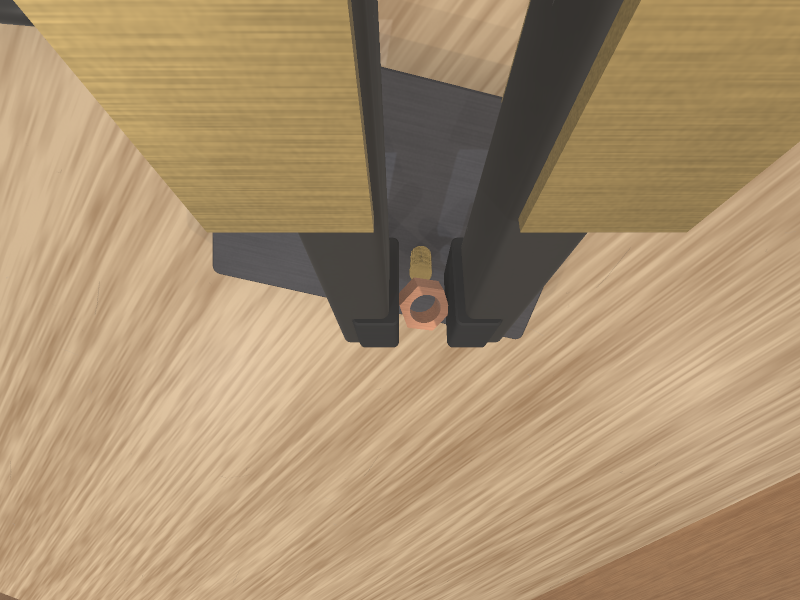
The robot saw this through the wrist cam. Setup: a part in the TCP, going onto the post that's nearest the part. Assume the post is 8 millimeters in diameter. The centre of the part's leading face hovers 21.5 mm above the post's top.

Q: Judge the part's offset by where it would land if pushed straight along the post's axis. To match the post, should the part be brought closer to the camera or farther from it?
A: Farther
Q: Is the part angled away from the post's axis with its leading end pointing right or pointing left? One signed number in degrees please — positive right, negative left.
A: -12
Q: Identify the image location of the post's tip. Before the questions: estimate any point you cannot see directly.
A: x=420, y=273
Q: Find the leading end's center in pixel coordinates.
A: x=420, y=298
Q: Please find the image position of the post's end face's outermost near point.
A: x=420, y=263
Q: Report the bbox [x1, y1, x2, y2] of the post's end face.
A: [409, 263, 431, 283]
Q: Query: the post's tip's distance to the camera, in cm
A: 13.3 cm
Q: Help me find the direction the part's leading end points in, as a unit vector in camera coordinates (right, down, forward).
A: [-0.14, -0.42, 0.89]
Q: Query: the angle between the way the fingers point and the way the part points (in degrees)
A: 49 degrees
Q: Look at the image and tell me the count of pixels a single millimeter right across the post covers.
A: 2.9
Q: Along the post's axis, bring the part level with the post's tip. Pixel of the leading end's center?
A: x=421, y=270
